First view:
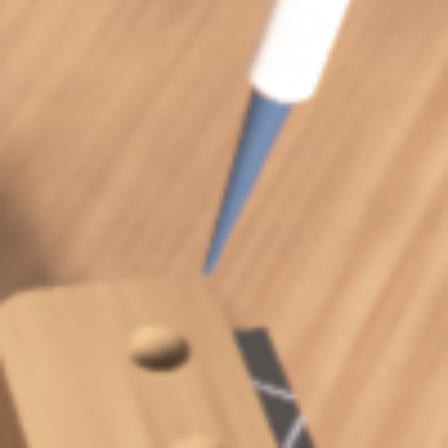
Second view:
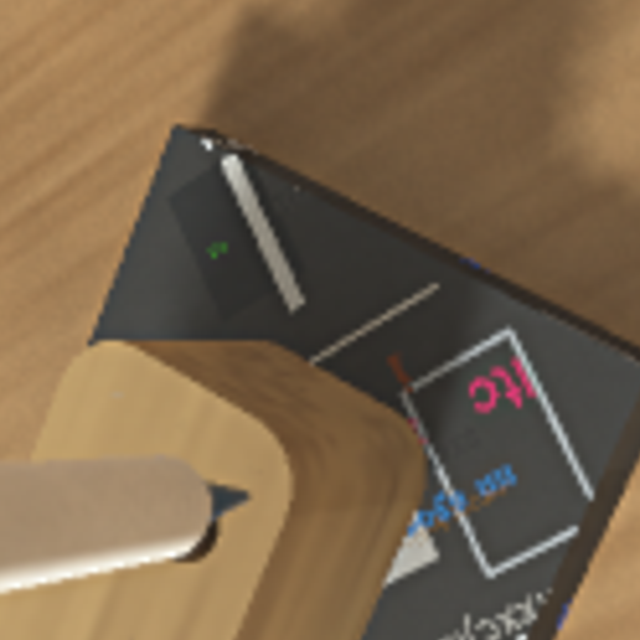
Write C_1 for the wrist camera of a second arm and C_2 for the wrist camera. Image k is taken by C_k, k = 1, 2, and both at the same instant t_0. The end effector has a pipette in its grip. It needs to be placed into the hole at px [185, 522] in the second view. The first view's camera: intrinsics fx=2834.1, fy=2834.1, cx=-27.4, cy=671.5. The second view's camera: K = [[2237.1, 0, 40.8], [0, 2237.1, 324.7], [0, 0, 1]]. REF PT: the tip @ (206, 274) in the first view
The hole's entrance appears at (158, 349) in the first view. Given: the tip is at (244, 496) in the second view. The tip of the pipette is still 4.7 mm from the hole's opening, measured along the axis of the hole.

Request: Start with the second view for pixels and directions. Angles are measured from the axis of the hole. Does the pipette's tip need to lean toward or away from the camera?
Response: It needs to lean toward the camera.
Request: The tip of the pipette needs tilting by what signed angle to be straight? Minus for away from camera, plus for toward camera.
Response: +18°
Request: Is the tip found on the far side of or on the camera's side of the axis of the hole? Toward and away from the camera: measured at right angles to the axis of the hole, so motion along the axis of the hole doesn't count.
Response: Camera's side
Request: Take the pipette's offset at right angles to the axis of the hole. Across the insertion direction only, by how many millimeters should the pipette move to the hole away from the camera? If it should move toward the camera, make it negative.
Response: +10.0 mm
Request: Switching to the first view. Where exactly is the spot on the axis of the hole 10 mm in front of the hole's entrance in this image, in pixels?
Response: (167, 286)
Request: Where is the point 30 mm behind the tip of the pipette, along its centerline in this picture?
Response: (290, 48)
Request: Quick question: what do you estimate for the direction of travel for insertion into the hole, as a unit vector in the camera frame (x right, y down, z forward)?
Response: [-0.06, 0.64, 0.77]
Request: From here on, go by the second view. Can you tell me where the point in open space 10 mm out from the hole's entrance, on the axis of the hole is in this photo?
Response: (123, 529)
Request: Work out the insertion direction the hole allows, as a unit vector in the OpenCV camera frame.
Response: [0.61, 0.00, 0.79]
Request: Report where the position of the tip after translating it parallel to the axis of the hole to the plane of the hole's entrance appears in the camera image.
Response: (272, 493)
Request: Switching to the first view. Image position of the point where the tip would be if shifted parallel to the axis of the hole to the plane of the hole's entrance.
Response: (201, 302)
